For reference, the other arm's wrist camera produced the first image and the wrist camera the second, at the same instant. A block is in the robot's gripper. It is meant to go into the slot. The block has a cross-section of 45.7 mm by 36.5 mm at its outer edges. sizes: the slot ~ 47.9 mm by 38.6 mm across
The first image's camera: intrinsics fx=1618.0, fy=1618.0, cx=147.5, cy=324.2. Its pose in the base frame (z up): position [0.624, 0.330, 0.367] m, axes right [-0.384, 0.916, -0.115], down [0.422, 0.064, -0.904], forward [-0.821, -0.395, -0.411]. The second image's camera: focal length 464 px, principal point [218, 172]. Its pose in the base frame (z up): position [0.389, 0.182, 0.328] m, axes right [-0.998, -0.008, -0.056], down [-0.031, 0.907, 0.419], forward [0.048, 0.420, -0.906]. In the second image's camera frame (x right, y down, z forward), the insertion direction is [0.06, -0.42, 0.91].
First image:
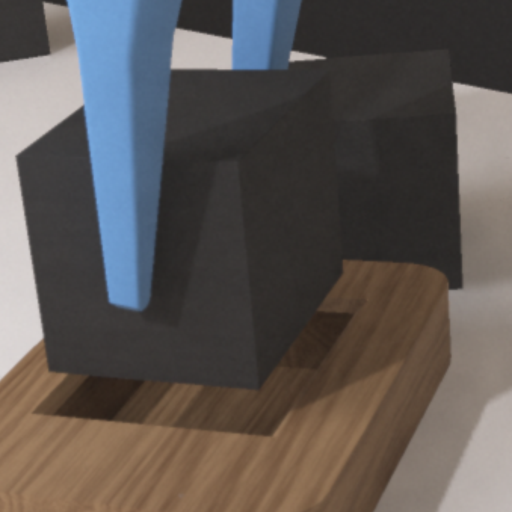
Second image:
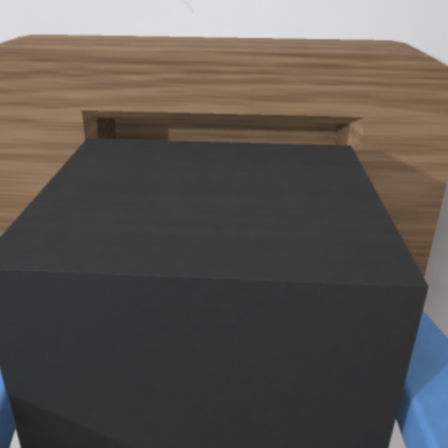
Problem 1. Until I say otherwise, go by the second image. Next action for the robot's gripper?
It's lined up and straight, so guide it straight in.
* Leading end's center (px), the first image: [202, 320]
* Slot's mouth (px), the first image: [207, 353]
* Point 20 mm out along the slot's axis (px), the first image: [195, 246]
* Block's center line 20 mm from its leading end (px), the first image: [190, 211]
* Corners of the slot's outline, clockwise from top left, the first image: [156, 291], [354, 303], [268, 429], [46, 409]
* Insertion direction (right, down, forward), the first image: [0.11, 0.90, 0.41]
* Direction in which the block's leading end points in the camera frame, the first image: [0.11, 0.90, 0.41]
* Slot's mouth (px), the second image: [220, 214]
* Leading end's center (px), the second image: [216, 231]
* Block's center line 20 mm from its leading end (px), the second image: [208, 303]
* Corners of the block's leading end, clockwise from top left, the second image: [87, 138], [351, 145], [328, 312], [106, 302]
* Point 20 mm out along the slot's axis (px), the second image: [213, 276]
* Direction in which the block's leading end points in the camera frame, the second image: [0.06, -0.42, 0.91]
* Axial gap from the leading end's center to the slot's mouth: 6.5 mm
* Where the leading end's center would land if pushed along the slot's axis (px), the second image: [218, 214]
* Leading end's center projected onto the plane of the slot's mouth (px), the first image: [206, 354]
